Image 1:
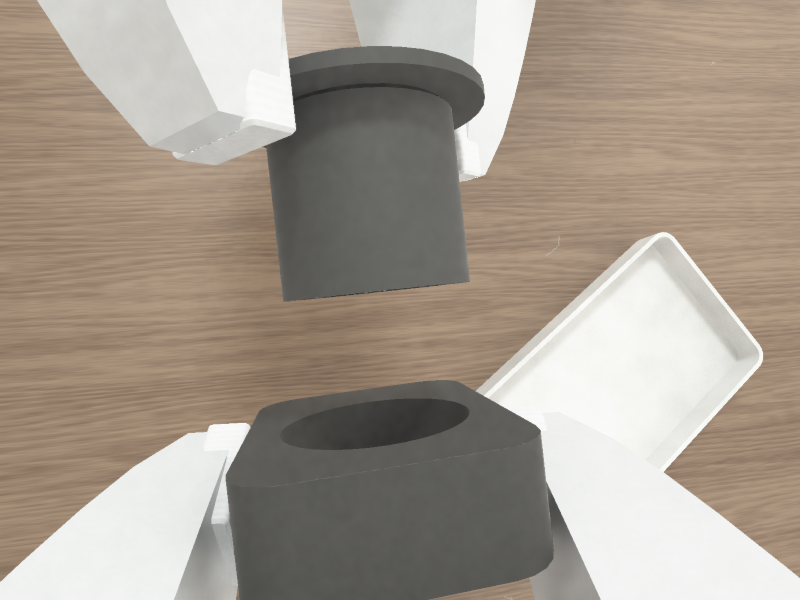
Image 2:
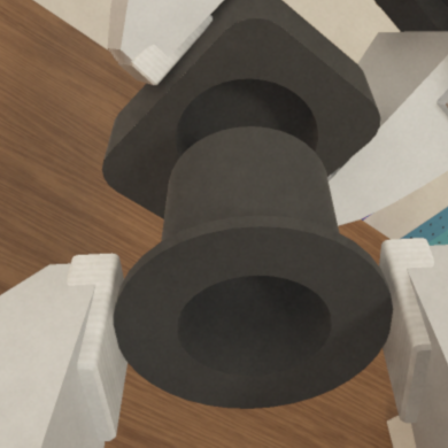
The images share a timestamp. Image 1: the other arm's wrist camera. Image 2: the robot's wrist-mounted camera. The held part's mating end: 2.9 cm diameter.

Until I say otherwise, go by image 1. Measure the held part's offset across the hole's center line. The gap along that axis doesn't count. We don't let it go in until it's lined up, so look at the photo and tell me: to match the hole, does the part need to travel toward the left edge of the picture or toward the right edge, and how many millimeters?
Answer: Toward the left edge, 3 mm

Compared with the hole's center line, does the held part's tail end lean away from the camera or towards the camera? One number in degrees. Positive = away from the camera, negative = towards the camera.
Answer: 0

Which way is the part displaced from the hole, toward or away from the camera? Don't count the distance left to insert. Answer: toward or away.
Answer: toward

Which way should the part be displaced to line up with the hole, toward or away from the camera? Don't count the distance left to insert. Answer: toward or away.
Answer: away
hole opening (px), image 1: (375, 420)
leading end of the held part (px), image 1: (377, 291)
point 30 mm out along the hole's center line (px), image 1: (354, 233)
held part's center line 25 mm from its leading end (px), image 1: (360, 132)
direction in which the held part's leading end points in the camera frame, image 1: [0.11, 0.99, 0.01]
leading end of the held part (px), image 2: (248, 192)
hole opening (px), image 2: (247, 140)
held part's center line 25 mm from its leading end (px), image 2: (253, 305)
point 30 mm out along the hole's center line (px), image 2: (252, 244)
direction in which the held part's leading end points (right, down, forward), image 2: [-0.05, -0.54, 0.84]
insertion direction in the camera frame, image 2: [-0.05, -0.54, 0.84]
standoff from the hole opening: 2.0 cm
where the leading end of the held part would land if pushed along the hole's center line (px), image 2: (245, 127)
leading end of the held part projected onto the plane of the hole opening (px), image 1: (392, 420)
